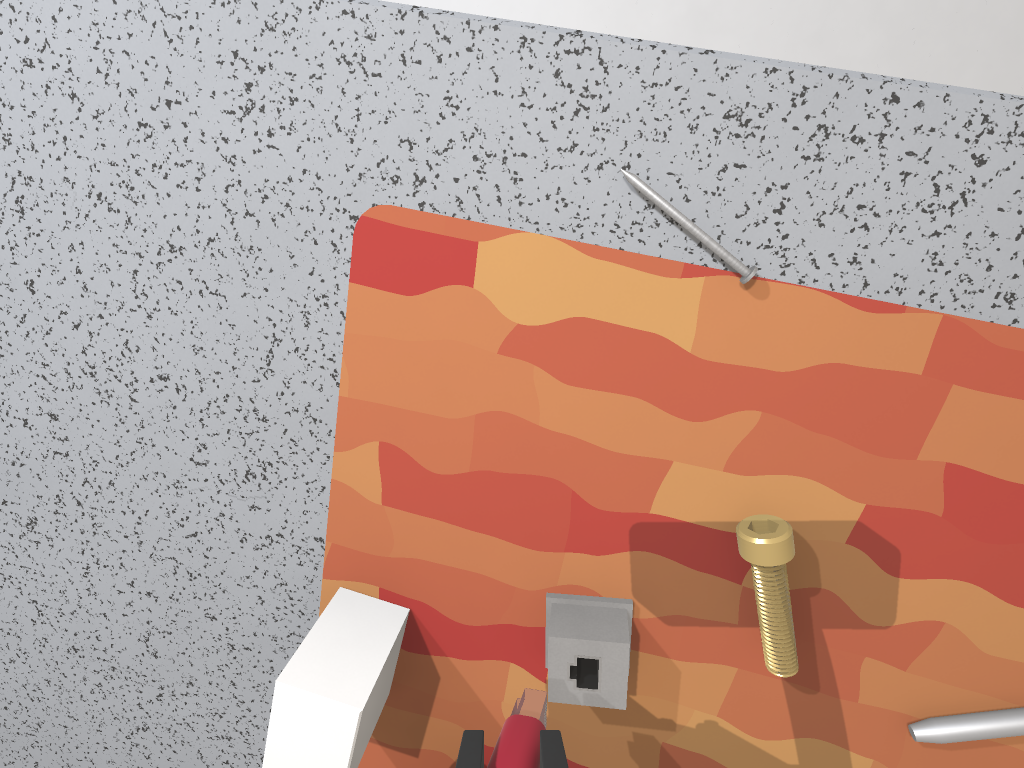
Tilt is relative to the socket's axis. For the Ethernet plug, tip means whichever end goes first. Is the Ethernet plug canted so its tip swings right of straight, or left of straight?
Right
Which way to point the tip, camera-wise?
Toward the camera.
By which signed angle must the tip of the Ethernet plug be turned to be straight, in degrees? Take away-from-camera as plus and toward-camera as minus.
-15°
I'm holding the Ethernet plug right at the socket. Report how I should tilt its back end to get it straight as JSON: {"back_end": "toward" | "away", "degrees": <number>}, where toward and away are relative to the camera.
{"back_end": "away", "degrees": 15}
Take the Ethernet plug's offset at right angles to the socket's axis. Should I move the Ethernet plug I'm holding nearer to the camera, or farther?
I should move it farther.
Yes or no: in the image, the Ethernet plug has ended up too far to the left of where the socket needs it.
Yes
